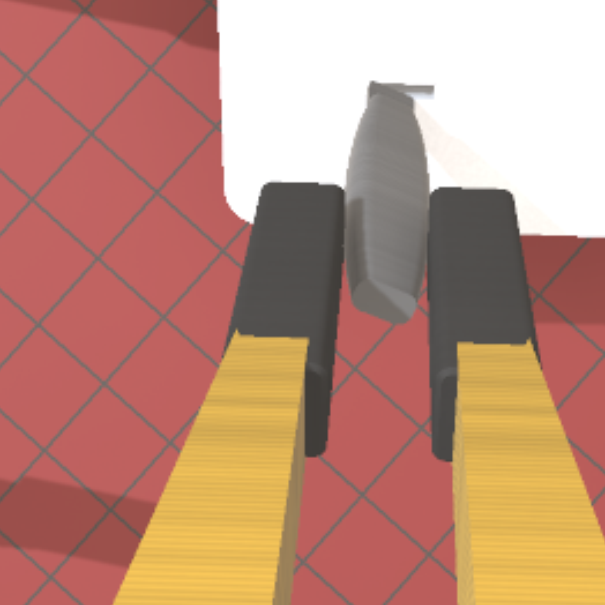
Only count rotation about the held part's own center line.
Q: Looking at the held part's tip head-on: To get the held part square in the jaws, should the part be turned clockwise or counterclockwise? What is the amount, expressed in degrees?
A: Clockwise, 22.4 degrees

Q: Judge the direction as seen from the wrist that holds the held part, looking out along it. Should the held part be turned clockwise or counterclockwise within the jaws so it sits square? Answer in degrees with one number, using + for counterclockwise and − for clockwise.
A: 22.4

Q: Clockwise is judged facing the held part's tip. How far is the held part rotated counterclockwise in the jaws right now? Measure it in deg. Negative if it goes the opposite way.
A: 22.4
